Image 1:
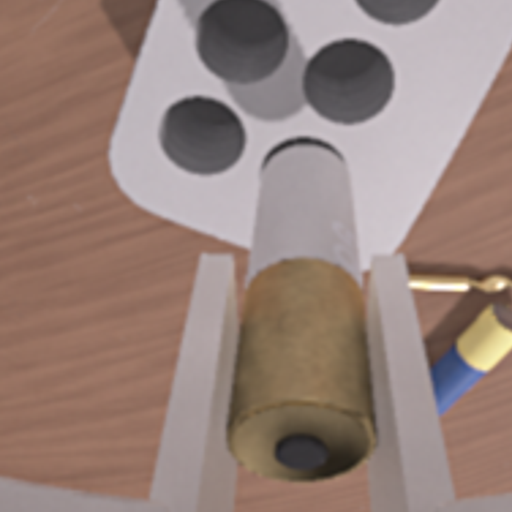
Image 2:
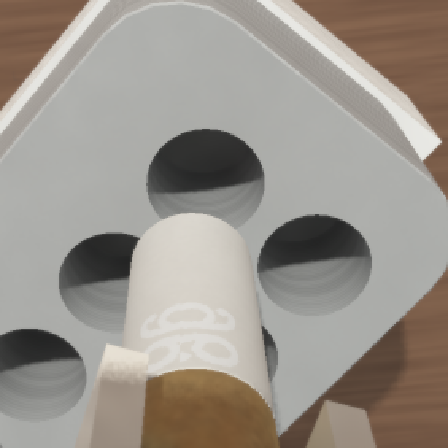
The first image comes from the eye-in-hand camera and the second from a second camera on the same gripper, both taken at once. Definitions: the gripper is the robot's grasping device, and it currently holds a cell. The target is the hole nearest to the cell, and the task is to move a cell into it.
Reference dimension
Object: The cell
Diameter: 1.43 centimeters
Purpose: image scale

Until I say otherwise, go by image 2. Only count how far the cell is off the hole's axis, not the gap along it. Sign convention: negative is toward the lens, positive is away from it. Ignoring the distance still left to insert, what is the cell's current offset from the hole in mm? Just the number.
5.0
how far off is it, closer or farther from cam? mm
farther, 5.0 mm
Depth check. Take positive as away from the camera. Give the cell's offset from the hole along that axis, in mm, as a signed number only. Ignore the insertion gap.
+5.0
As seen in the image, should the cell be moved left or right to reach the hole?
Right
